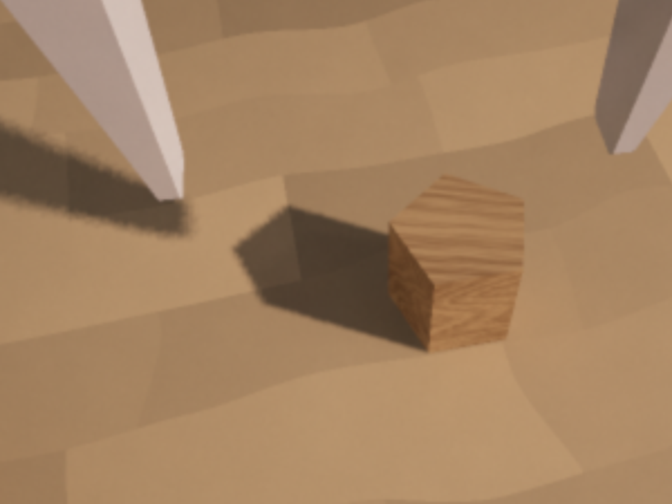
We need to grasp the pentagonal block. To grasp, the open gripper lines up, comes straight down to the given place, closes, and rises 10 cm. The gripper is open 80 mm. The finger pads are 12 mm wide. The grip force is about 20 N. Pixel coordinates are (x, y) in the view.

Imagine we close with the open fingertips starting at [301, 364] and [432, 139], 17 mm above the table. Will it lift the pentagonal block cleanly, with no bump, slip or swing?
No.
